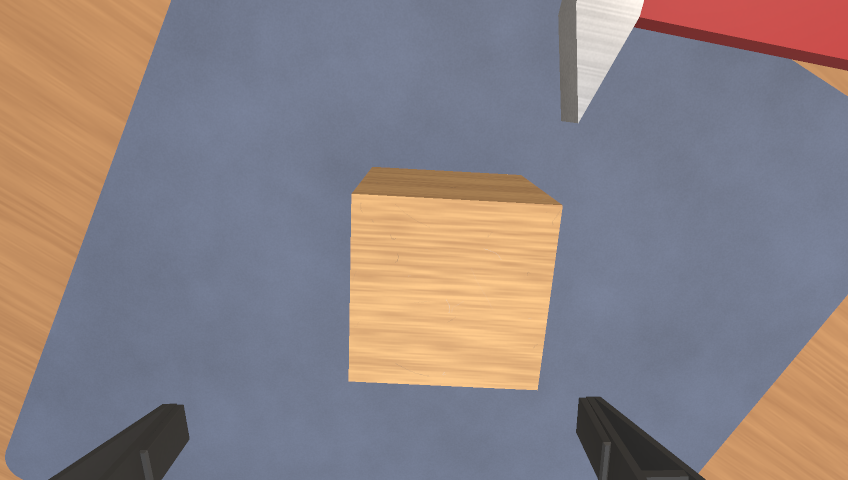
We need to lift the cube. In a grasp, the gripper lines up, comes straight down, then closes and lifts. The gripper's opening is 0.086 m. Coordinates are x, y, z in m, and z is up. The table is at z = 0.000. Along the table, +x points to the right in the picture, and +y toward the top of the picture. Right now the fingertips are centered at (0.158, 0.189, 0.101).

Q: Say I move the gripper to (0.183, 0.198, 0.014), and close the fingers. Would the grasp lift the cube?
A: Yes.

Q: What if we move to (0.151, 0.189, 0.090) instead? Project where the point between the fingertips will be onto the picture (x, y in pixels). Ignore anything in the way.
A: (354, 388)

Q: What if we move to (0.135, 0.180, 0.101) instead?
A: (281, 452)

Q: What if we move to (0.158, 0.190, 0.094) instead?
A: (384, 393)

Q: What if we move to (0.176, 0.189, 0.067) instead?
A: (454, 344)

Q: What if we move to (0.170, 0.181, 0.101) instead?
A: (435, 446)

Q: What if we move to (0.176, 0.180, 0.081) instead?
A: (455, 399)
